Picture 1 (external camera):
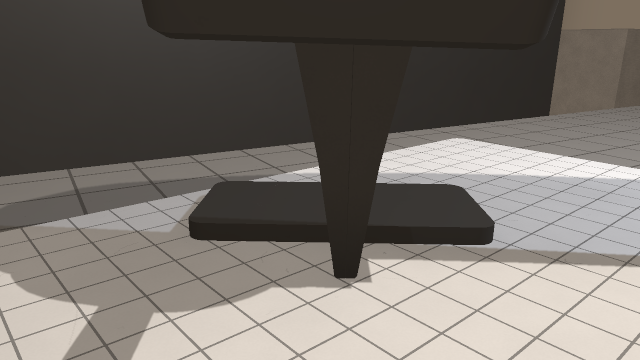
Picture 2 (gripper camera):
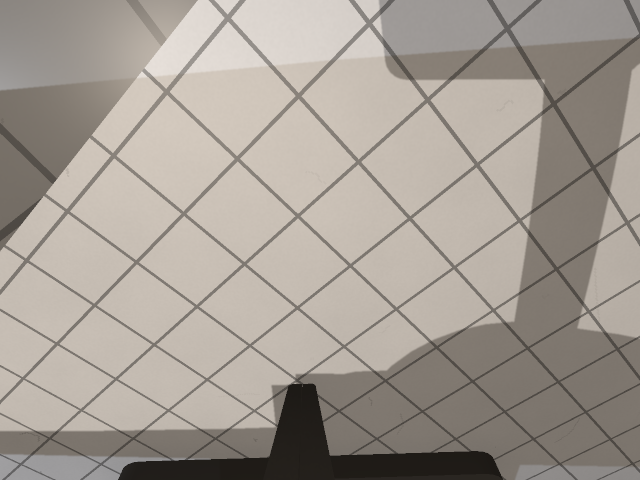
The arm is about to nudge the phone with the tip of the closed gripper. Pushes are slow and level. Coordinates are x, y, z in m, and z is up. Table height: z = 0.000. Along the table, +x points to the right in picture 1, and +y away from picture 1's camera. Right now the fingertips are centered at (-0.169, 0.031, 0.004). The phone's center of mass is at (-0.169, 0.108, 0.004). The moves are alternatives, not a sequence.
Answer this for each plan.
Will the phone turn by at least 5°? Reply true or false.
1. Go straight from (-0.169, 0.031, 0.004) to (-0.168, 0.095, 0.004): false
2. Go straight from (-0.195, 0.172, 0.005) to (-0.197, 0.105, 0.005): true
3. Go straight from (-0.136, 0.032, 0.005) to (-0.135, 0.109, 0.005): true
